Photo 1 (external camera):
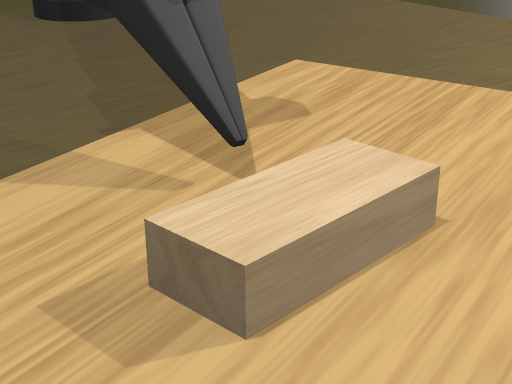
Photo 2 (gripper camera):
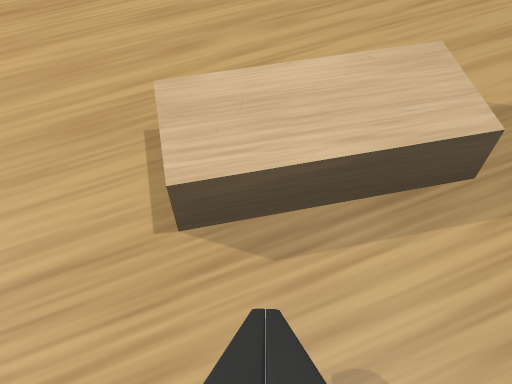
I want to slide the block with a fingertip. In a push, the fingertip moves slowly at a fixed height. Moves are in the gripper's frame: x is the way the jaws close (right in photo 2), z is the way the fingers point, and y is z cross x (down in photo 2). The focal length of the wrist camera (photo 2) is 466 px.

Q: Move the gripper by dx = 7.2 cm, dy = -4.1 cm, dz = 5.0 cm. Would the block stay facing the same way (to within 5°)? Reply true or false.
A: false

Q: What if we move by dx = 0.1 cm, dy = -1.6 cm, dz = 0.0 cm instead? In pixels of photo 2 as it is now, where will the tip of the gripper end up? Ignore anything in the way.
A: [272, 259]

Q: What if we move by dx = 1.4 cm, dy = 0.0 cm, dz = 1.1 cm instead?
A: [317, 298]
